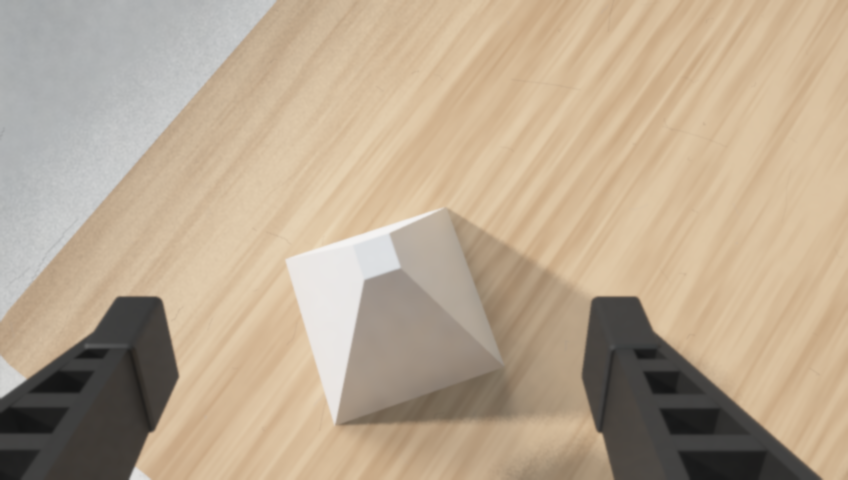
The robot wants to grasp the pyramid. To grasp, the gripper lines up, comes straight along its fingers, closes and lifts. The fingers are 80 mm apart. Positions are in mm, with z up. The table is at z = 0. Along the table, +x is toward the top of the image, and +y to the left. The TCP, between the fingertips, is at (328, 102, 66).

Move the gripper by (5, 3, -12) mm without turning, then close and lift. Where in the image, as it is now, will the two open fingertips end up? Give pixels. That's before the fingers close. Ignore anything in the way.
(181, 323) and (559, 323)

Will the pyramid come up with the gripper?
No.
